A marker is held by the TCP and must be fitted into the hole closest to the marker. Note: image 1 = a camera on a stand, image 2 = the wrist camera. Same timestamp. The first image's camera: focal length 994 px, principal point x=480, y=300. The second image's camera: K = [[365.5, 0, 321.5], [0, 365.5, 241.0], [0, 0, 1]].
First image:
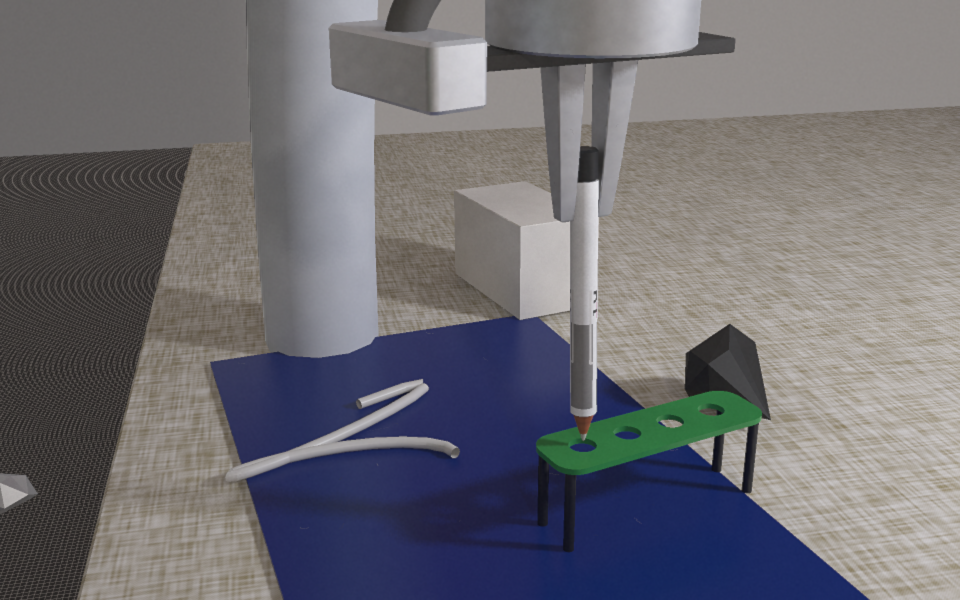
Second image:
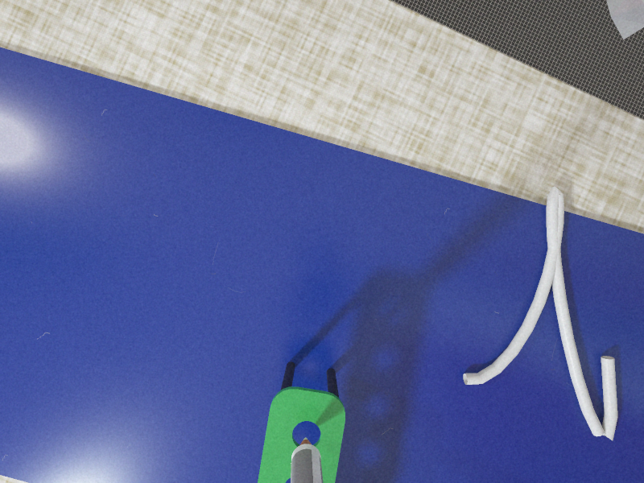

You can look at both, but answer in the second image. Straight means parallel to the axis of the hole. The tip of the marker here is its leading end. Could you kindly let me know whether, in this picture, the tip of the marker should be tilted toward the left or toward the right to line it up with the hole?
The tip should be tilted toward the right.
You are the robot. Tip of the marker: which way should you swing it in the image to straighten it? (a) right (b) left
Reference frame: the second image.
a
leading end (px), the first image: x=583, y=439
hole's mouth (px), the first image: x=582, y=445
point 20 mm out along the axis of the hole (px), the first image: x=583, y=405
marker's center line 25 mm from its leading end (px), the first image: x=583, y=389
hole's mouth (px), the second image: x=306, y=435
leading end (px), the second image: x=305, y=438
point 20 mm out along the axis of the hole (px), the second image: x=305, y=462
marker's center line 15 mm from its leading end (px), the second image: x=306, y=459
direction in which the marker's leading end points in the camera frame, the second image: [-0.06, -0.01, 1.00]
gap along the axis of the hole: 2.9 mm
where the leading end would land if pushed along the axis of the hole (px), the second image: x=305, y=435
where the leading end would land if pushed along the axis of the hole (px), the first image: x=583, y=445
